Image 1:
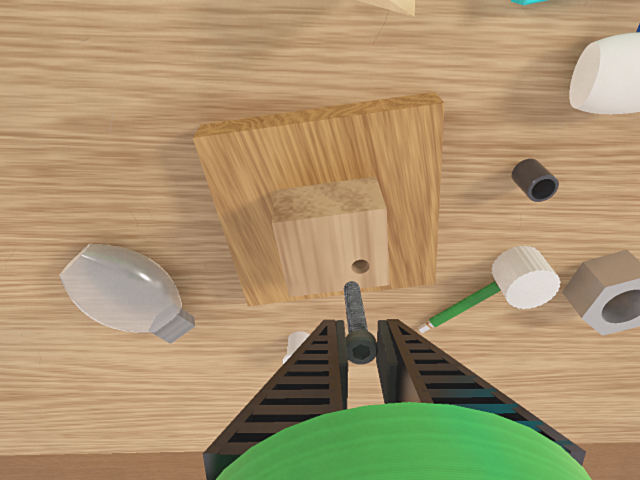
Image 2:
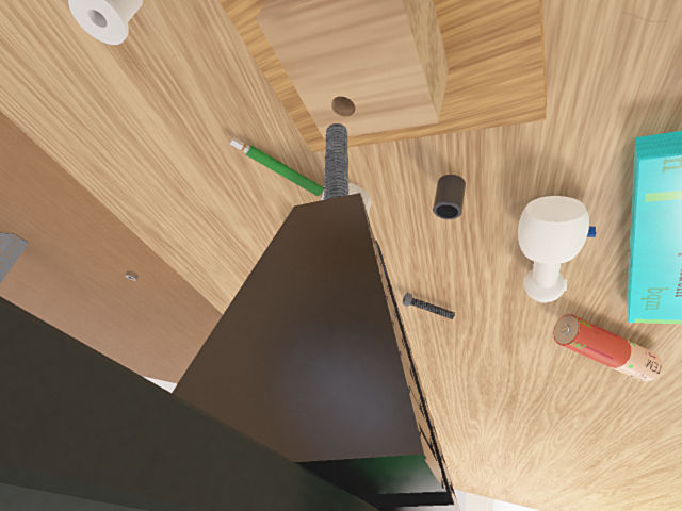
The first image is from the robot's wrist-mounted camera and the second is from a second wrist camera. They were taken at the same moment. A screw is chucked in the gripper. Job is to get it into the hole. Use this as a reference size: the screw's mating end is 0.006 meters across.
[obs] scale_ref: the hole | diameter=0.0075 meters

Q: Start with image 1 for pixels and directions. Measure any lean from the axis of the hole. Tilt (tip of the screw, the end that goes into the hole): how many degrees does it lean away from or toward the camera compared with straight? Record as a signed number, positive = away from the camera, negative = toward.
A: 15.5°
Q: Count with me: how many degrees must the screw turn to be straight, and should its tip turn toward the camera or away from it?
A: 15.5 degrees, toward the camera.
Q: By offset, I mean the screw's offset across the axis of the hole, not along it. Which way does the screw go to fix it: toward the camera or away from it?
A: Away from the camera, 5.0 mm.
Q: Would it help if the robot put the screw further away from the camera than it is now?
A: Yes
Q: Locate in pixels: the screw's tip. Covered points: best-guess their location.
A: (351, 287)
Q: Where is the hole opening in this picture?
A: (360, 266)
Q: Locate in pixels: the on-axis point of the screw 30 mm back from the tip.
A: (358, 335)
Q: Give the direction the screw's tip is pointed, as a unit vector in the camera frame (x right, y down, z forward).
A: [0.00, -0.35, 0.94]
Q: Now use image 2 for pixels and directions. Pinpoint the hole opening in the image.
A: (343, 106)
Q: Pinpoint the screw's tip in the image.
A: (336, 131)
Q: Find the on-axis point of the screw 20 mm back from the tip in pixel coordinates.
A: (336, 185)
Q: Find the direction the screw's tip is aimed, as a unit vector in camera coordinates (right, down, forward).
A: [0.00, -0.81, 0.59]
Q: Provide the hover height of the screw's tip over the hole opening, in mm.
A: 16.7 mm
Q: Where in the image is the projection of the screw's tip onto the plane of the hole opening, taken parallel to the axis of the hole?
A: (351, 90)
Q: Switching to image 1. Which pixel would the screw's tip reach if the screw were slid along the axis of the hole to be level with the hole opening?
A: (347, 259)
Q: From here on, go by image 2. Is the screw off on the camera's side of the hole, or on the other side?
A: the camera's side
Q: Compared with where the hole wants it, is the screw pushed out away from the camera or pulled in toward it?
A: Pulled in
